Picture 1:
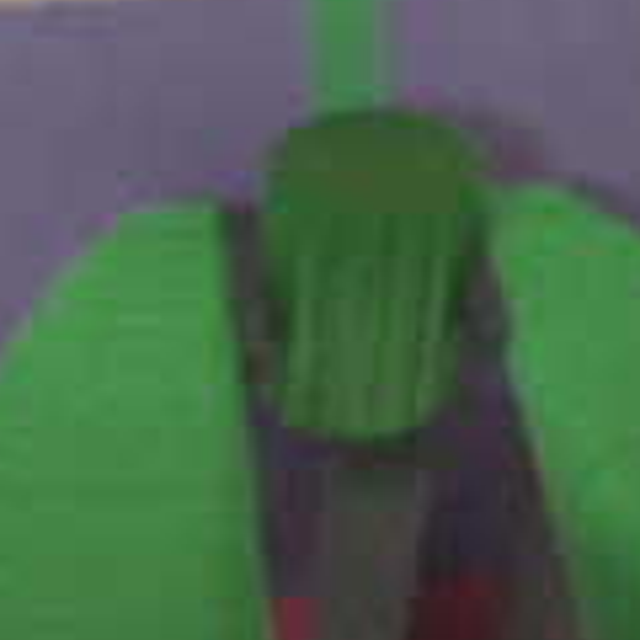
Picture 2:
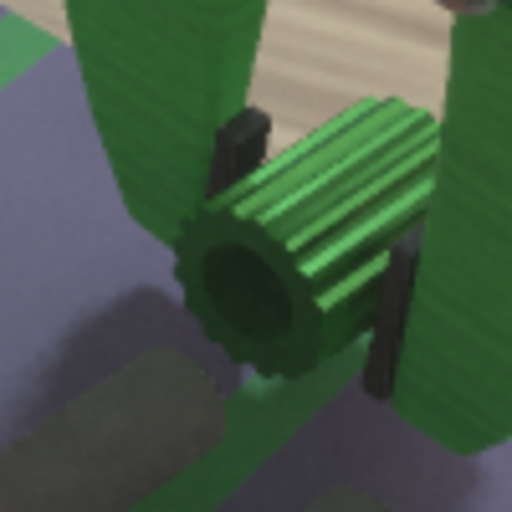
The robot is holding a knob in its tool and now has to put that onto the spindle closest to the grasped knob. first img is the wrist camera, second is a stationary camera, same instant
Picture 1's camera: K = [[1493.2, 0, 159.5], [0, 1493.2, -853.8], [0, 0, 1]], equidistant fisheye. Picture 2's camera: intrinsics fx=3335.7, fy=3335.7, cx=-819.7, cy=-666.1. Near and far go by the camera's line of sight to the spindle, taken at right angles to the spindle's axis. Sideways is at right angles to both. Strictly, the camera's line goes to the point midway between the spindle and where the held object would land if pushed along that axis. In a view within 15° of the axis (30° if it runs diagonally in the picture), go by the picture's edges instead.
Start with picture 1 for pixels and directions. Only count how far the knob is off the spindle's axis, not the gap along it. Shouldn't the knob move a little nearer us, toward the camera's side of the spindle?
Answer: No

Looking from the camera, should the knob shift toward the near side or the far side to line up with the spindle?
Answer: Far side

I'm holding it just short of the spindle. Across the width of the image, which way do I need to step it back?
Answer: To the right.

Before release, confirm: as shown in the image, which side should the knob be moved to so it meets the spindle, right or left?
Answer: Right

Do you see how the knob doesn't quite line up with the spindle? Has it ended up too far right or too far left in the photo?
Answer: It's ended up too far left.
